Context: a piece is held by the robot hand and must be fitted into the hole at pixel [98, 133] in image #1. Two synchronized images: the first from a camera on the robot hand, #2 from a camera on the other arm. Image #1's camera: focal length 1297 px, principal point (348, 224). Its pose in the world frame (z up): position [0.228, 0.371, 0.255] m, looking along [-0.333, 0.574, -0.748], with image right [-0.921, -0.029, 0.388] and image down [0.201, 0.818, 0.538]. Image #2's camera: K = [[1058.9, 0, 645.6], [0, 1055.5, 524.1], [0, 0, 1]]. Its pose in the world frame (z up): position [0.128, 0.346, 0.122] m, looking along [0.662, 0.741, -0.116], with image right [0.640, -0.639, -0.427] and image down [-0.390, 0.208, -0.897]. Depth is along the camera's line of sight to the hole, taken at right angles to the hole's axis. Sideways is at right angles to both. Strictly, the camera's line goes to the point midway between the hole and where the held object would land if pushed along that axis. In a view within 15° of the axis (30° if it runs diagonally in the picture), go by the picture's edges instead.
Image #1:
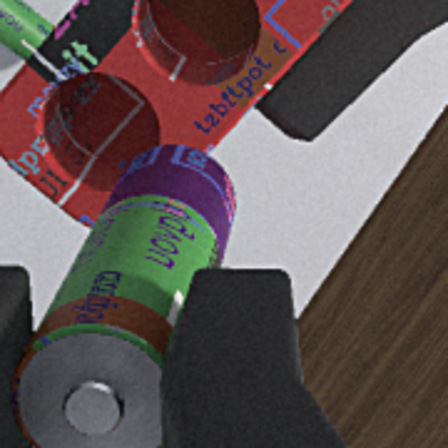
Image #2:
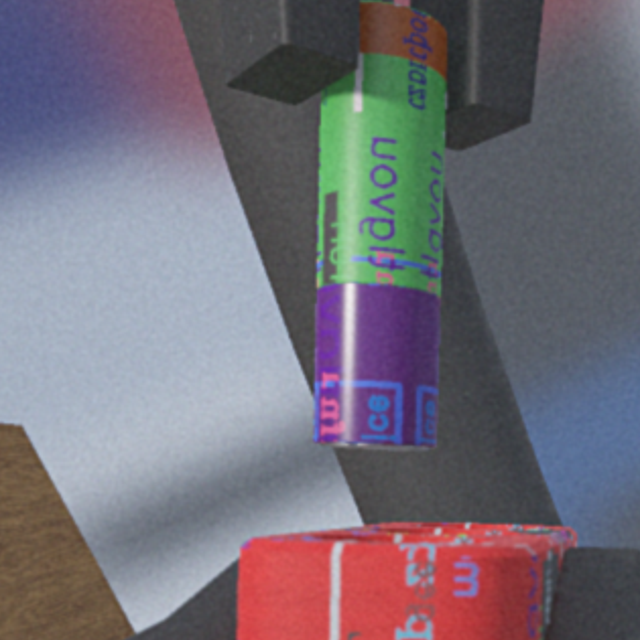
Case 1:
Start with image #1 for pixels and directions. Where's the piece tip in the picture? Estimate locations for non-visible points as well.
(176, 200)

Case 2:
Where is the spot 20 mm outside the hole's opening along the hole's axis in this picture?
(63, 185)

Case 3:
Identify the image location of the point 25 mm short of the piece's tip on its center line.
(143, 284)

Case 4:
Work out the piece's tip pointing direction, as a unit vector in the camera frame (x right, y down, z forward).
[0.01, -0.35, 0.94]

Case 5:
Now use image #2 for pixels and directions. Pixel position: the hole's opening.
(475, 526)

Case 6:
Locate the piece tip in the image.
(375, 447)

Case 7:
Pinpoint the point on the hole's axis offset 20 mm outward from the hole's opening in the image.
(479, 363)

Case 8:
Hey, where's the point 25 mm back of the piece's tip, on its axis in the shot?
(380, 238)

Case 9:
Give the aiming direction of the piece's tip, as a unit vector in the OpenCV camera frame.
[-0.03, 1.00, 0.03]

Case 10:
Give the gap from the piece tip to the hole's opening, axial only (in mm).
9

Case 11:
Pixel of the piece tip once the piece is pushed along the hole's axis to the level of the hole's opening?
(373, 524)

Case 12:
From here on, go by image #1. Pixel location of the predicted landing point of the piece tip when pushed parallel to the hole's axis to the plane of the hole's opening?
(186, 176)

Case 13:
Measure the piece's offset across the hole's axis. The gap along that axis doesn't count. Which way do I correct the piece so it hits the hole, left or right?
left

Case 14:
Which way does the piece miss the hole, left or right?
right

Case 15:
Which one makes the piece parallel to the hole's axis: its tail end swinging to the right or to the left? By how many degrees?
0°

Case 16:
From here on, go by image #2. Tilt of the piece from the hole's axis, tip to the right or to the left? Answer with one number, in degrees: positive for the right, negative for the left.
0
